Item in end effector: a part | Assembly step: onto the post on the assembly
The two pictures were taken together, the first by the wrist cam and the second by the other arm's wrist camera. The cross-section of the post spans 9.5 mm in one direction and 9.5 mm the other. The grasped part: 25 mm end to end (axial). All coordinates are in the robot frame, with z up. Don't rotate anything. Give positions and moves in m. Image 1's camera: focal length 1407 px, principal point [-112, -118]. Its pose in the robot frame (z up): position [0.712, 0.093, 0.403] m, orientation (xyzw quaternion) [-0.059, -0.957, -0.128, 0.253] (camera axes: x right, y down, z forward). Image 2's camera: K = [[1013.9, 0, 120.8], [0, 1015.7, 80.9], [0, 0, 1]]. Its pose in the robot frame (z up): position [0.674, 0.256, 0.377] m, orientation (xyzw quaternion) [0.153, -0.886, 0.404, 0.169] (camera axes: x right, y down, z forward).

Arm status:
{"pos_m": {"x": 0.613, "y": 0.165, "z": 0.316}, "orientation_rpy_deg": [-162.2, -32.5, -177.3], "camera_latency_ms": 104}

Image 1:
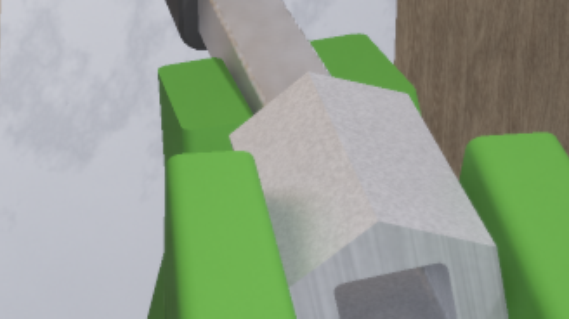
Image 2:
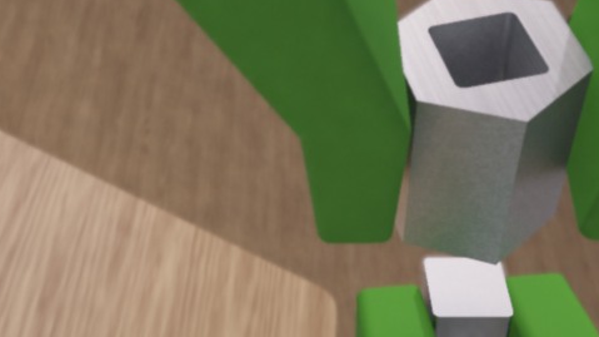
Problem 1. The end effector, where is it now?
{"x": 0.613, "y": 0.165, "z": 0.316}
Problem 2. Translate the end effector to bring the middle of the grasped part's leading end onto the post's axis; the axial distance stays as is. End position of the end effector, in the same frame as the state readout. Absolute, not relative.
{"x": 0.612, "y": 0.169, "z": 0.317}
